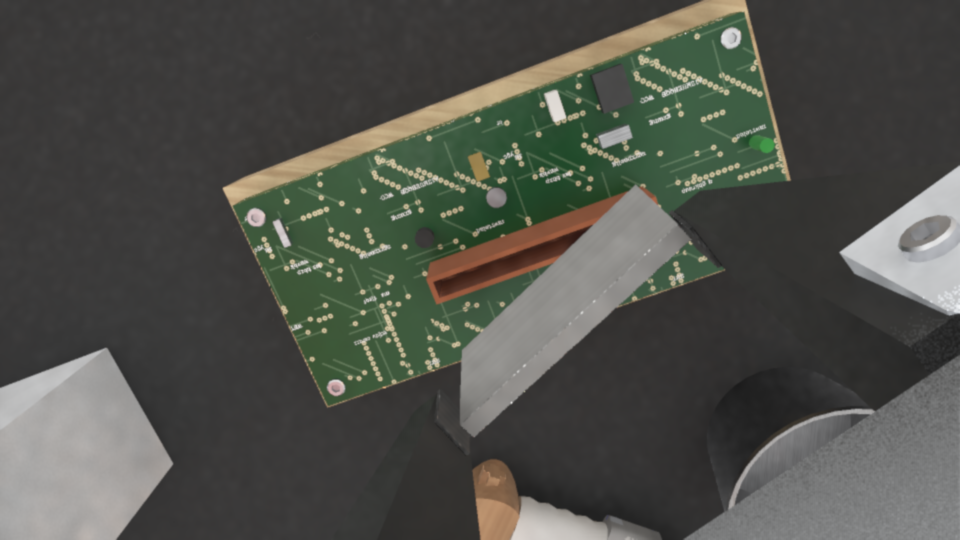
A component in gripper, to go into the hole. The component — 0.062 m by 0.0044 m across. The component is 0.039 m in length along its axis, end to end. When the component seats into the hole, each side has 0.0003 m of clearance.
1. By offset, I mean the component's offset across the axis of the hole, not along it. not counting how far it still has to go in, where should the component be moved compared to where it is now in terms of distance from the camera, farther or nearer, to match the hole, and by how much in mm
nearer, 4 mm

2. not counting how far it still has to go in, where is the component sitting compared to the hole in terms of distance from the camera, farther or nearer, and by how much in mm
farther, 4 mm

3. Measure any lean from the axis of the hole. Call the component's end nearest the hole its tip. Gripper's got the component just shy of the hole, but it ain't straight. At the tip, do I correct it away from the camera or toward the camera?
Away

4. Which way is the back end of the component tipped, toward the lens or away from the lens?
Away from the lens

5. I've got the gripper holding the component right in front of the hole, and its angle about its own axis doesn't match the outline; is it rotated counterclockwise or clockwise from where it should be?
It's rotated 25.4° counterclockwise from where it should be.

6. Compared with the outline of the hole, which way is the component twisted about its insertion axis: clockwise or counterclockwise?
It's twisted counterclockwise.

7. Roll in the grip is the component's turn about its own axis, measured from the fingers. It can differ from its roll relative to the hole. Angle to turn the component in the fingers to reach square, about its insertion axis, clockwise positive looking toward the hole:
+6.0°

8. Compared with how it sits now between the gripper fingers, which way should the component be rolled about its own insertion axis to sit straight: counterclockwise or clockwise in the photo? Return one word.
clockwise
